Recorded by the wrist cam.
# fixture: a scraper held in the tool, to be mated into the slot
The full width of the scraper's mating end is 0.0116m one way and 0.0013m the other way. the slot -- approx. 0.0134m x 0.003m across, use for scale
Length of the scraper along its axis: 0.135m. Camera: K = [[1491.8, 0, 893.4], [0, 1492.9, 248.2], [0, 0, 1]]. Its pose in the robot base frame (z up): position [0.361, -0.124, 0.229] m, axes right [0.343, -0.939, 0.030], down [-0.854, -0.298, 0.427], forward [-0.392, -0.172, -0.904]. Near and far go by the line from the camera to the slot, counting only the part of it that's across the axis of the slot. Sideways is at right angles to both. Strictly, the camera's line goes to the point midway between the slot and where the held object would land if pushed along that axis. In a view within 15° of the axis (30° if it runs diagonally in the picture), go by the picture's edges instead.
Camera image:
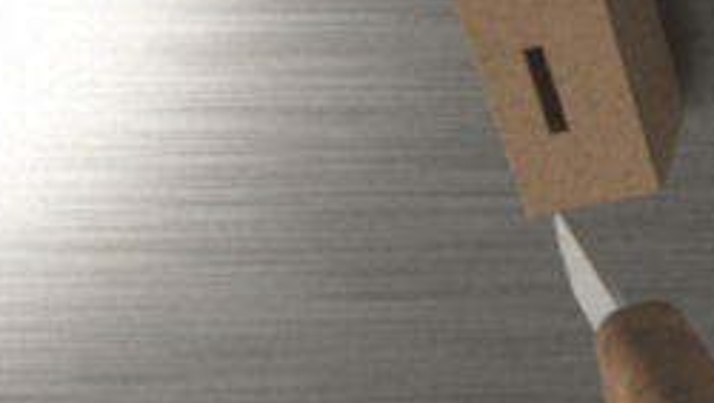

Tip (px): (559, 233)
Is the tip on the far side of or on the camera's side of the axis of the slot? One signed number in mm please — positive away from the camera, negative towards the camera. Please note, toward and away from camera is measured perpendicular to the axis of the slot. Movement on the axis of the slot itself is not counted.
9.6
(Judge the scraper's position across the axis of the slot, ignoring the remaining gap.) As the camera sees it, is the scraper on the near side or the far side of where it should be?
the far side
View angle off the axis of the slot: 22°
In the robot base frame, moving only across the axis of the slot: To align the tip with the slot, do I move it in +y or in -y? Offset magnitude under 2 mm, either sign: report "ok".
+y
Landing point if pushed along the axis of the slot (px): (583, 175)
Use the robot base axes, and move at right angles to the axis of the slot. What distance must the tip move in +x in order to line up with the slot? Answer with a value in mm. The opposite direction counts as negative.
10.9
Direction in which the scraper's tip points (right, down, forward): [-0.38, -0.32, 0.87]
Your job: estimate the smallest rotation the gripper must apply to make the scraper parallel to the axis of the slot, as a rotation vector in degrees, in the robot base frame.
[-18, -11, 0]
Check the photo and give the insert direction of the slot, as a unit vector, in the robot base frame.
[0.00, 0.00, -1.00]
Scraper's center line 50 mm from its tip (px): (646, 379)
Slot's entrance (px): (546, 90)
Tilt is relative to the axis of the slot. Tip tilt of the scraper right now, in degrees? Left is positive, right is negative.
+16°
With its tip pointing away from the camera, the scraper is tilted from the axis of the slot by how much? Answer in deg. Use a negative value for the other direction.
14
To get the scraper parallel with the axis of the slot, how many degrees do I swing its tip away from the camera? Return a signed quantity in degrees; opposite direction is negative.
-14
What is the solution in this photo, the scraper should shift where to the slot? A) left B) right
A
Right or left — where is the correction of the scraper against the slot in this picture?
Left
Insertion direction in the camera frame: [-0.03, -0.43, 0.90]
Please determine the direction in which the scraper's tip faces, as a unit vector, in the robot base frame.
[-0.20, 0.30, -0.93]
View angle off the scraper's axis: 21°
